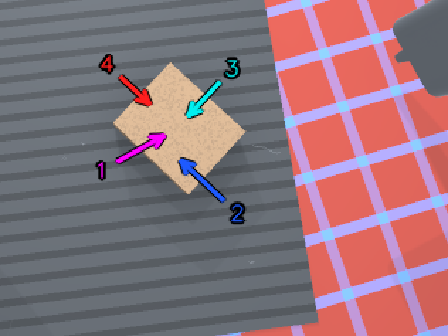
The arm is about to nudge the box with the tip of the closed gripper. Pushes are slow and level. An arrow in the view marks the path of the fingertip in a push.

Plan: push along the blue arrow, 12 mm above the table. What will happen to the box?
It slides, and turns clockwise by about 15° (seen from above).
